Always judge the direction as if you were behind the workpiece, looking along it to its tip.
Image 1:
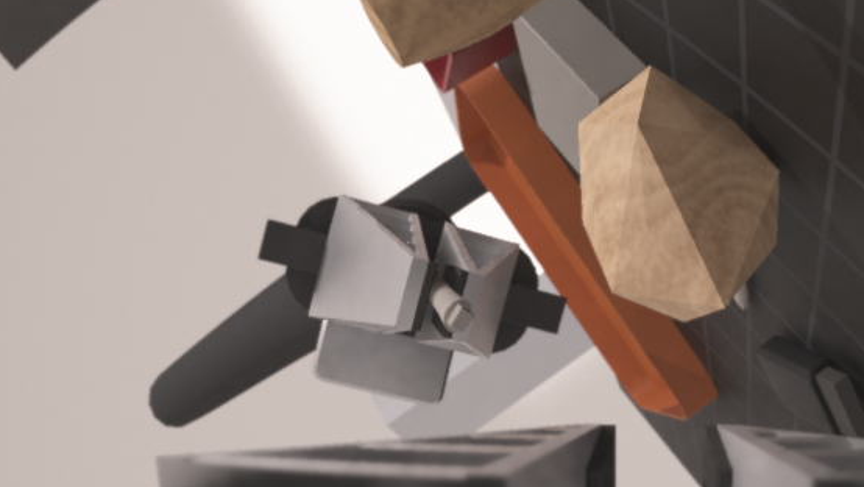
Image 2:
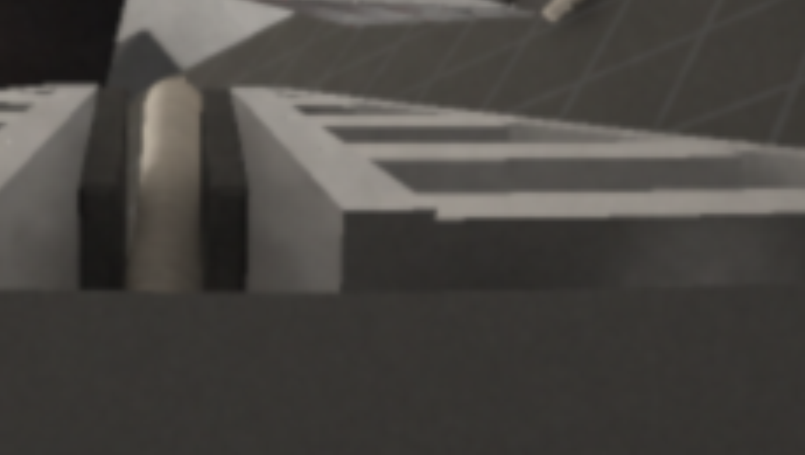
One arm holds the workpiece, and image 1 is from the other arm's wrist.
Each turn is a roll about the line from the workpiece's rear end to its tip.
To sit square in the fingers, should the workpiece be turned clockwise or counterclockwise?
clockwise
